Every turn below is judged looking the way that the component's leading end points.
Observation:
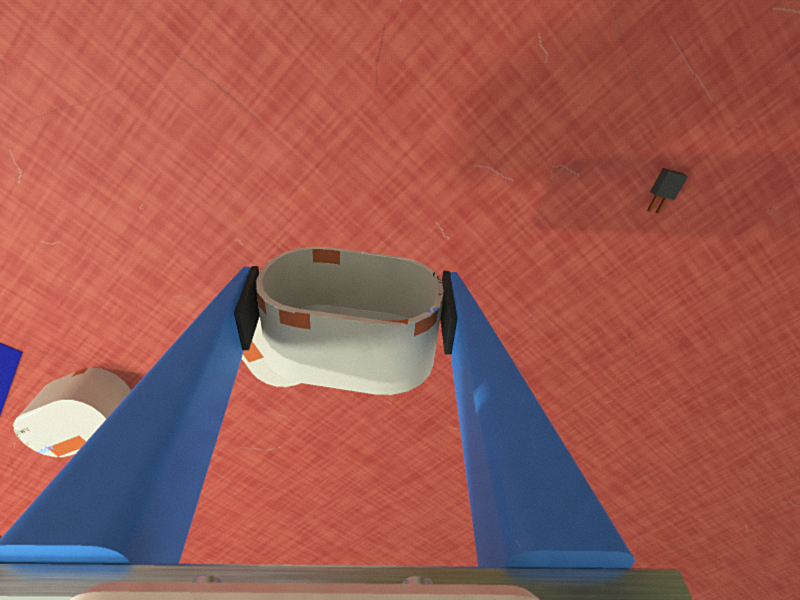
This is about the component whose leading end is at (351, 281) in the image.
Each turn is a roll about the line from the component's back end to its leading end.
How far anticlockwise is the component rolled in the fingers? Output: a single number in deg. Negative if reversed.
+9
